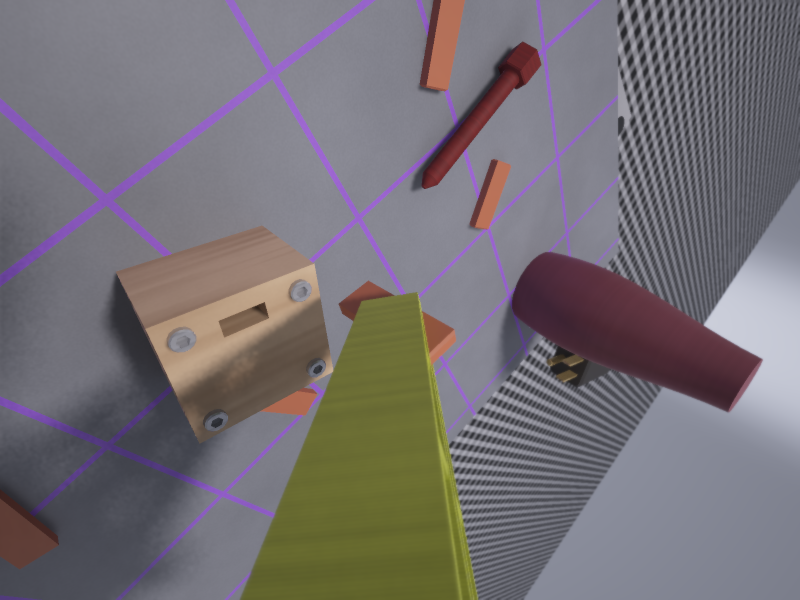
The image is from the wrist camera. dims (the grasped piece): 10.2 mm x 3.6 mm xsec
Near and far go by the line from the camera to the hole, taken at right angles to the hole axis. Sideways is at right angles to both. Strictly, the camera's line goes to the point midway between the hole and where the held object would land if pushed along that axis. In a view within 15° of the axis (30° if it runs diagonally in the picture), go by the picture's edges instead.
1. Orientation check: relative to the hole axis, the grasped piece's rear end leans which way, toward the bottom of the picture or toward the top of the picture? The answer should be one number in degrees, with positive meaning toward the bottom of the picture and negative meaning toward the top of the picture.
-4
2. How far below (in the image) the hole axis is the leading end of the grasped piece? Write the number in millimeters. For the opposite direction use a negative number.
-22.2
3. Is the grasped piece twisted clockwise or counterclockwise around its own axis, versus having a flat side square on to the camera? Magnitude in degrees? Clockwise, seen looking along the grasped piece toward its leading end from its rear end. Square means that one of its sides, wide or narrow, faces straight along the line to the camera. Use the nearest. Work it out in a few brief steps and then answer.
Across its leading end, its midline runs from [340, 306] to [366, 286]
Square to the camera, that would run from [344, 310] to [363, 281]
So it's rolled about 28° clockwise
Answer: 28° clockwise
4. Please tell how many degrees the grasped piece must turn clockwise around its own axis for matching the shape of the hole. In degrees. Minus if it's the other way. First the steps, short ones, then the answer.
Across its leading end, its midline runs from [340, 306] to [366, 286]
Matched to the hole, that would run from [339, 303] to [367, 288]
So it's rolled about 12° counterclockwise
Answer: 12
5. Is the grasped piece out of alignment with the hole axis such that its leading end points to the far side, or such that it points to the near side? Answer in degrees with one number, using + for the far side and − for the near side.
-4
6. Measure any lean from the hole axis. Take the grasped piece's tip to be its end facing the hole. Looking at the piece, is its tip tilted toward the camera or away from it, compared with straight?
toward
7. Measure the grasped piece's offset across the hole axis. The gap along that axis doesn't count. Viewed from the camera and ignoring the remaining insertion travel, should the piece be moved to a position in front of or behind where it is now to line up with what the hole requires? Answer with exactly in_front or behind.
in_front
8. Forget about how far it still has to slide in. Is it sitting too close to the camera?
No
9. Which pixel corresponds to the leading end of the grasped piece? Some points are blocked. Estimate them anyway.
[353, 296]
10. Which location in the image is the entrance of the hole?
[244, 319]
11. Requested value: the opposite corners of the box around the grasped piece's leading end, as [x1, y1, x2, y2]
[339, 282, 367, 309]
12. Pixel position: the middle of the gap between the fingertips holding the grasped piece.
[394, 313]
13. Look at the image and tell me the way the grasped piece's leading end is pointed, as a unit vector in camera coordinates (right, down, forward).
[-0.70, -0.40, 0.60]
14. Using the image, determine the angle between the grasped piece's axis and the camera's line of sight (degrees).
48
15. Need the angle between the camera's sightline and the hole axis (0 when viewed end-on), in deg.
36
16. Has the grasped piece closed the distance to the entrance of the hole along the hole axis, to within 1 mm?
no
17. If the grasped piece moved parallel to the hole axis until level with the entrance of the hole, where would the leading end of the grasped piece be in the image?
[332, 280]
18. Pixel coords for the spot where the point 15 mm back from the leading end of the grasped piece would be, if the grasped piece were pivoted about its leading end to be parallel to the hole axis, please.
[389, 322]
